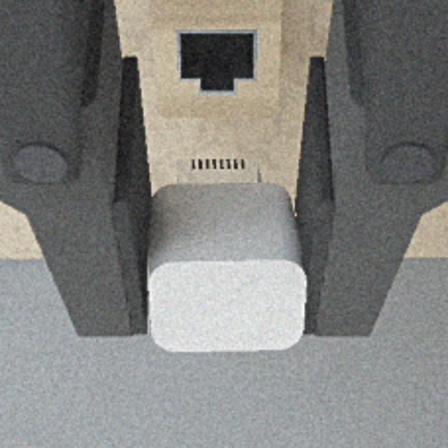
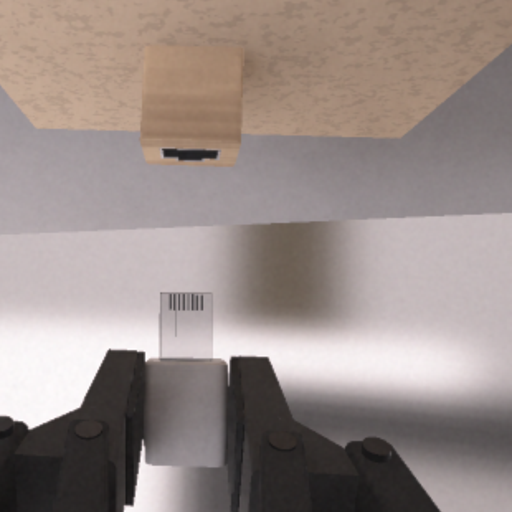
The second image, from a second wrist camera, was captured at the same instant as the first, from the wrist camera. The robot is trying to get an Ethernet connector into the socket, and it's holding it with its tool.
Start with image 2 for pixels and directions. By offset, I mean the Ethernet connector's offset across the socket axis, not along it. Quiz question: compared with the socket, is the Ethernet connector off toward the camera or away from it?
Away from it

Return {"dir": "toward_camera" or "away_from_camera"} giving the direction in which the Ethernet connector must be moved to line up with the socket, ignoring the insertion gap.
{"dir": "toward_camera"}

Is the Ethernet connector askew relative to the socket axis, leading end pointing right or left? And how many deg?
Left, 2 degrees
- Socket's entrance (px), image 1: [216, 55]
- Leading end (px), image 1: [217, 180]
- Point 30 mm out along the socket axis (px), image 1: [215, 117]
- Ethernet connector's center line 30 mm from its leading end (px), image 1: [225, 280]
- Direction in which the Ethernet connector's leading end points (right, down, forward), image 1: [-0.04, -0.62, 0.78]
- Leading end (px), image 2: [186, 292]
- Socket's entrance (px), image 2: [190, 153]
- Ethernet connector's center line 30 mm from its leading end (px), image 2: [185, 429]
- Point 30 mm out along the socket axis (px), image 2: [184, 290]
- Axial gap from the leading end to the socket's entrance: 30.1 mm
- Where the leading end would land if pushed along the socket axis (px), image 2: [191, 164]
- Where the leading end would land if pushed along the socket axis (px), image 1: [218, 111]

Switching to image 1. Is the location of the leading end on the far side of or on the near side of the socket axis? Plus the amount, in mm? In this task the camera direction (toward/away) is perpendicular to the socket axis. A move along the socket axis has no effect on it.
Far side, 9.0 mm

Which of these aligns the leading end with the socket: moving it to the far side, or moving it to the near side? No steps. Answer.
Near side

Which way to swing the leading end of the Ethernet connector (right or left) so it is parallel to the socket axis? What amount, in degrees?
Right, 2 degrees
